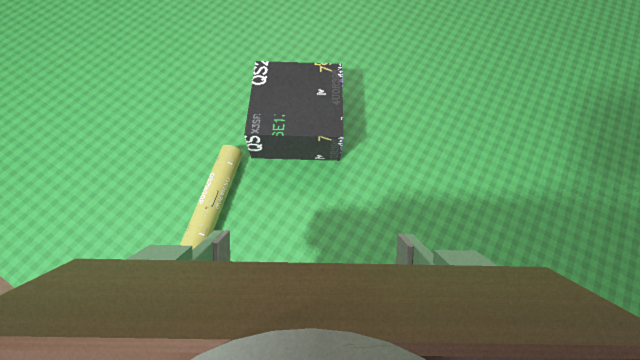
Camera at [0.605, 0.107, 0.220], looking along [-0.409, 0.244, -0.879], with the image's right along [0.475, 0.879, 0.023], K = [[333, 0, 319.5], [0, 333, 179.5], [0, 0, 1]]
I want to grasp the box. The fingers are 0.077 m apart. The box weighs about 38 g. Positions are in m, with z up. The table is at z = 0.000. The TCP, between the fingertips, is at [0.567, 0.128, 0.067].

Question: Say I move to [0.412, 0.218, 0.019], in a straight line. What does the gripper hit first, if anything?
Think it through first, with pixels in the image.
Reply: Path of the gripper's tip: [313, 253] to [321, 61]
Height above the table: 0.067 m to 0.019 m
After 0.117 m, a finger hits the box at [261, 121].
Answer: The box

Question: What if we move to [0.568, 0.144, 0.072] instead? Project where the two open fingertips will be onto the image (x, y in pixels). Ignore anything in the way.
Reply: [261, 235] and [428, 238]

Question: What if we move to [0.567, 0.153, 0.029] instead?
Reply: [284, 251] and [416, 253]

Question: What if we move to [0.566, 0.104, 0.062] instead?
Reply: [180, 277] and [347, 280]

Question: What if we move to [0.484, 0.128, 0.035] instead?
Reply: [194, 155] and [312, 157]

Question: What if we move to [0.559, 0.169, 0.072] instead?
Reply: [300, 196] and [457, 200]

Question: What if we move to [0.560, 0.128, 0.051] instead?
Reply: [232, 249] and [381, 251]

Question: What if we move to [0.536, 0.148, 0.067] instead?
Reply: [243, 182] and [392, 185]
